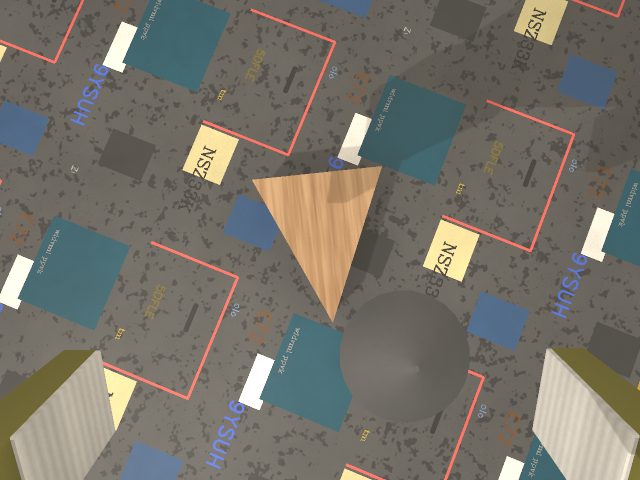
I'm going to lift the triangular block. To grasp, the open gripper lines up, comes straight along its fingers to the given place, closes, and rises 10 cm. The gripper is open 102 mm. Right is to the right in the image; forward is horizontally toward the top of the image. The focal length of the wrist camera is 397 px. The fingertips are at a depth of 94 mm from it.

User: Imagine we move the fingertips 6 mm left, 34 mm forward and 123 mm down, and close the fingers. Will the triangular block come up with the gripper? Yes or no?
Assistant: Yes

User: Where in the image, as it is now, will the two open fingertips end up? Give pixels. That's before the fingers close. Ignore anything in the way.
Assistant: [219, 256] and [403, 255]

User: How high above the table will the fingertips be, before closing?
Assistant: 12 mm
